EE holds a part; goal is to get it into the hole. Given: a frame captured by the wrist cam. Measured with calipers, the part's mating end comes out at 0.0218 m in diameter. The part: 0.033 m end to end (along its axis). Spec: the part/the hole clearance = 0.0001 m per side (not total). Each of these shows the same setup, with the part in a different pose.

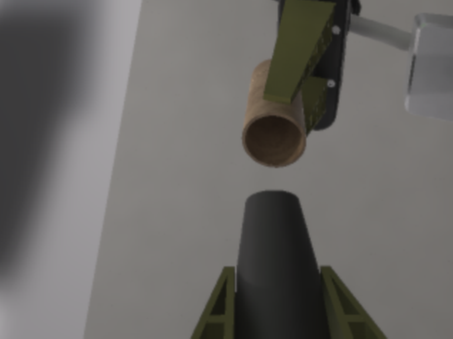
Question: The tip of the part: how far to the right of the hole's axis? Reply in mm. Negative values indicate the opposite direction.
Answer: 0.1

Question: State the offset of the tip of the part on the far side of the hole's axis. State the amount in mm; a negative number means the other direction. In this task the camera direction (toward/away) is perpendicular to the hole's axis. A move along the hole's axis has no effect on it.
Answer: -0.1

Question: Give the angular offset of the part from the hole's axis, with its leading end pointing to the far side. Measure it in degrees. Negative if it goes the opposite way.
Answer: -22

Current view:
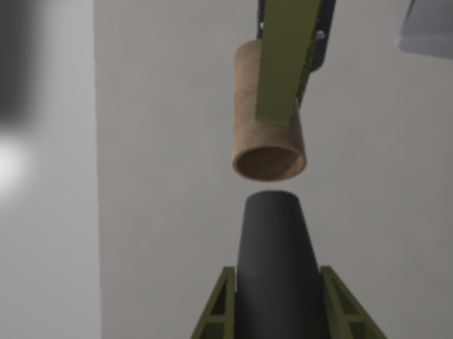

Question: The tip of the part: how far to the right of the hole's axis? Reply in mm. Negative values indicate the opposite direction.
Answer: 0.0

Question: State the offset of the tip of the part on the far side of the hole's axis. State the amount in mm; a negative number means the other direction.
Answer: 0.0

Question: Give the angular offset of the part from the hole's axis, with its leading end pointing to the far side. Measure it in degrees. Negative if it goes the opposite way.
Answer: 0

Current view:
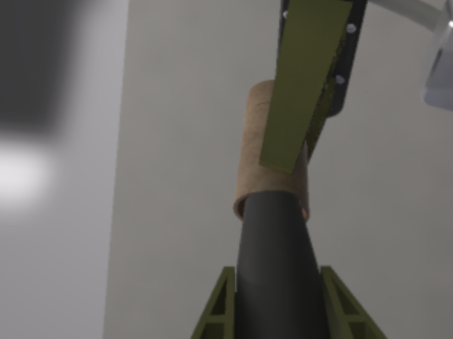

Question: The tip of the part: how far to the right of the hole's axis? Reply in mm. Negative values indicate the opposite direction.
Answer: 0.3

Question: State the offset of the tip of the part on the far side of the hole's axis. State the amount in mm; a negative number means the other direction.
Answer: -9.4

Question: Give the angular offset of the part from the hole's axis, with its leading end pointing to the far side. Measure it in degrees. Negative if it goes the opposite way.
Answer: -5

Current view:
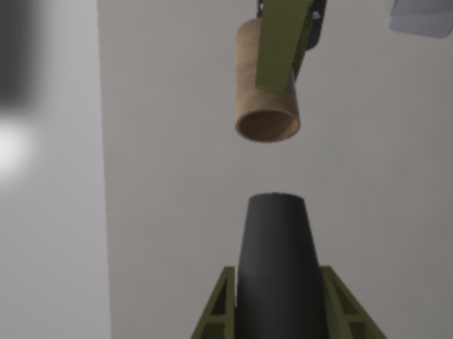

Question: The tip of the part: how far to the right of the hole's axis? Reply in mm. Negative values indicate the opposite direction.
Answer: 1.0

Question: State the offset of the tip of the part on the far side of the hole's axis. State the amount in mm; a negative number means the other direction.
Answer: -8.6

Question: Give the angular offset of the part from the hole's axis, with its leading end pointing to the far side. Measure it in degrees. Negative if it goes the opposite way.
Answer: -6
